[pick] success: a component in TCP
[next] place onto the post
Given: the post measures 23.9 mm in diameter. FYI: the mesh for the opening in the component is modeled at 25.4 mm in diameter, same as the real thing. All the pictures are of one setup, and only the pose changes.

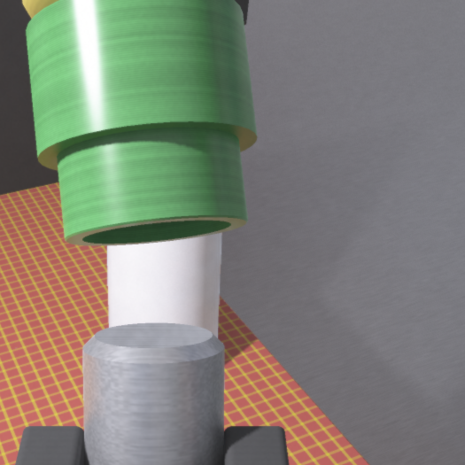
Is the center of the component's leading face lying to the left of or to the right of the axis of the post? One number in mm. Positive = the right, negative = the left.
0.7
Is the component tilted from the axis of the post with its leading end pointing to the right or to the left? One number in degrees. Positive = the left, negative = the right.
-6
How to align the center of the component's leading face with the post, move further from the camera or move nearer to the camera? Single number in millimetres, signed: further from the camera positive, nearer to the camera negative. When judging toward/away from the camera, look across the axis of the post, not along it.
-2.9
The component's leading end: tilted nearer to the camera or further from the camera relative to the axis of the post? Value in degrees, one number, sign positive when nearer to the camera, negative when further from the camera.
12
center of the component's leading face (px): (157, 232)

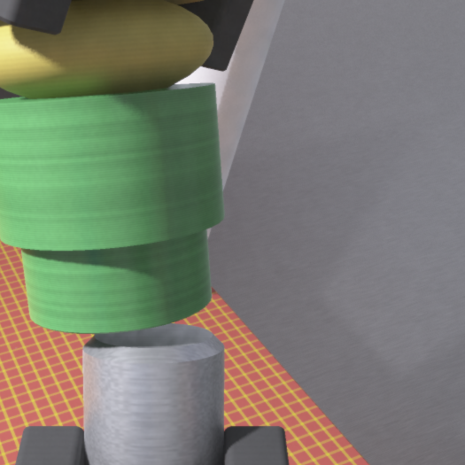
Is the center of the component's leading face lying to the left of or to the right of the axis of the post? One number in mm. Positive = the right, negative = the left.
-5.4
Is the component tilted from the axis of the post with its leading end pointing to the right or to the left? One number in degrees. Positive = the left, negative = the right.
-5
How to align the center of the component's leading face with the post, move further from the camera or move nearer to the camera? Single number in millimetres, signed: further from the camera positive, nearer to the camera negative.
-3.6
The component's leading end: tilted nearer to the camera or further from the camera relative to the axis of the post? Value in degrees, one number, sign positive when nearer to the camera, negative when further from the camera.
-6
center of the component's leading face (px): (121, 304)

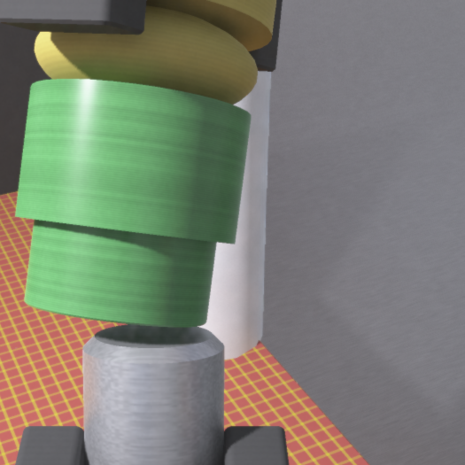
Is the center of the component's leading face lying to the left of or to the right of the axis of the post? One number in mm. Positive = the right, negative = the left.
-6.4
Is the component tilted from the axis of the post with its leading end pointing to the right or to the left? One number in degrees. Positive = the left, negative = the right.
8
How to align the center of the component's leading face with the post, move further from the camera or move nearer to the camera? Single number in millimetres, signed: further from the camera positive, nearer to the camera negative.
-3.1
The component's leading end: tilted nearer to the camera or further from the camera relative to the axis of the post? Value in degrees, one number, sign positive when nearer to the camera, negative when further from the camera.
5
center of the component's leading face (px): (116, 312)

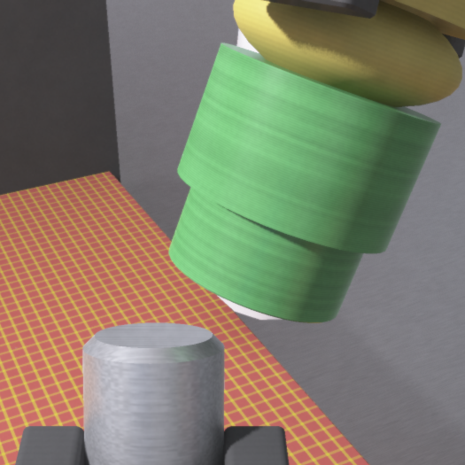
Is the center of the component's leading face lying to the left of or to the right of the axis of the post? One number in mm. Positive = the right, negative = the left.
17.0
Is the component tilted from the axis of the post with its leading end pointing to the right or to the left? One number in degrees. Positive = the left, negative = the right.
19
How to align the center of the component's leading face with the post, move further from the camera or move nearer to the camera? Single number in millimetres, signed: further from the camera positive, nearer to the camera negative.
-5.5
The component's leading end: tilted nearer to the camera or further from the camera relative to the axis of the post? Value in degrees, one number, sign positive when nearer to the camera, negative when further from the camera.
-10
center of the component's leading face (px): (253, 280)

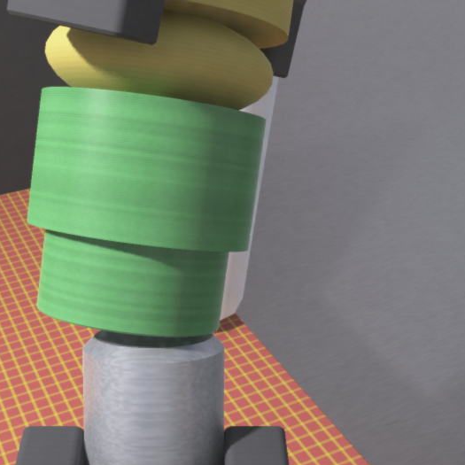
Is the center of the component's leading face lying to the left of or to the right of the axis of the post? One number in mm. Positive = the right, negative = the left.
-4.3
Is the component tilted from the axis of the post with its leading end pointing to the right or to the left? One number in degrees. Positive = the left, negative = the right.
8
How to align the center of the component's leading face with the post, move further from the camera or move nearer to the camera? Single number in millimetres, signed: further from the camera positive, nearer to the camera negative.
-2.7
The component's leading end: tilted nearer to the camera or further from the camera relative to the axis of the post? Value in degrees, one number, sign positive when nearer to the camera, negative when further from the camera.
1
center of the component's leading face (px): (128, 316)

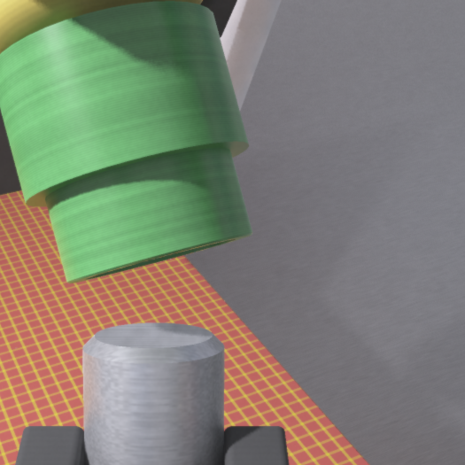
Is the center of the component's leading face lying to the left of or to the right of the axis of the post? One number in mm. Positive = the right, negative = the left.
1.3
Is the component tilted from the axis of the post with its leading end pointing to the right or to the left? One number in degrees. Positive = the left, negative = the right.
-15
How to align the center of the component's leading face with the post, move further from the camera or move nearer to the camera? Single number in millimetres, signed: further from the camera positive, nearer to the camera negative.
2.9
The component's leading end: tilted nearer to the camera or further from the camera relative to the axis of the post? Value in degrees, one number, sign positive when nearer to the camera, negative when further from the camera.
9
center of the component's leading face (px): (160, 259)

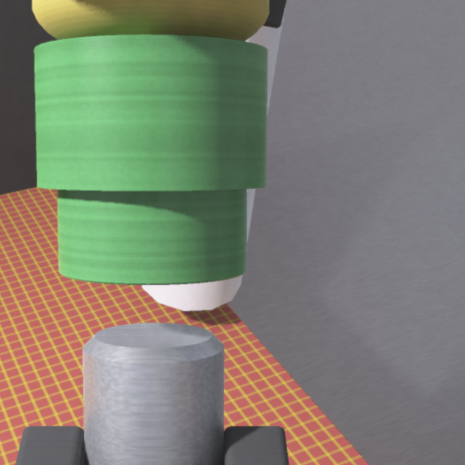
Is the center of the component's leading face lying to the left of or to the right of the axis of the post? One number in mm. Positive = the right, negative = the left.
0.0
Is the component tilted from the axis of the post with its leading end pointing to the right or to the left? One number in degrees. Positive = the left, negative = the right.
0
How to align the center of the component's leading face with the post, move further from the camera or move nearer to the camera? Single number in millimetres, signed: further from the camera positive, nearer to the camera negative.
0.0
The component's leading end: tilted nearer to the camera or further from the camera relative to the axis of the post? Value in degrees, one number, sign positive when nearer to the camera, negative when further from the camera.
0
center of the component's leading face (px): (153, 271)

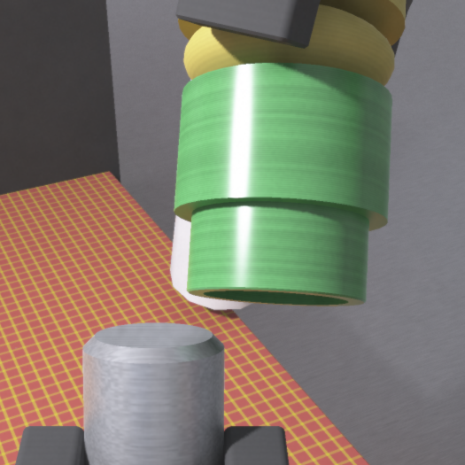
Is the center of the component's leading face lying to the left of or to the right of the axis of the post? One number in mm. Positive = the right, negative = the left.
20.9
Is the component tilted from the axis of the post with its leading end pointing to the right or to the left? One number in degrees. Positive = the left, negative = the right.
3
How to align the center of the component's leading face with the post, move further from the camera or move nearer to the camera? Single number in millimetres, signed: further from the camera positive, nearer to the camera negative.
-6.5
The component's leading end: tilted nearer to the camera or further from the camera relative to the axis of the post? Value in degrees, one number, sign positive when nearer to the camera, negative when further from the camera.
14
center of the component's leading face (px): (275, 298)
